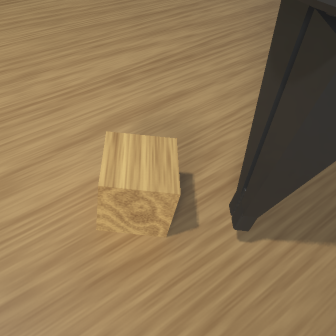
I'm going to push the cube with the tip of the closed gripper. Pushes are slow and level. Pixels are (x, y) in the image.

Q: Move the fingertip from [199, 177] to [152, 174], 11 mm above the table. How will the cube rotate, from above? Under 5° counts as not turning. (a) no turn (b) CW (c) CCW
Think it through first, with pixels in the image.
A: In the image, it goes mostly left.
The center of mass is at [136, 184]. Projected to the push's height, it's at [134, 193].
The push's line passes above the center of mass.
Pushing left, above the center of mass, turns it counterclockwise.
Answer: c
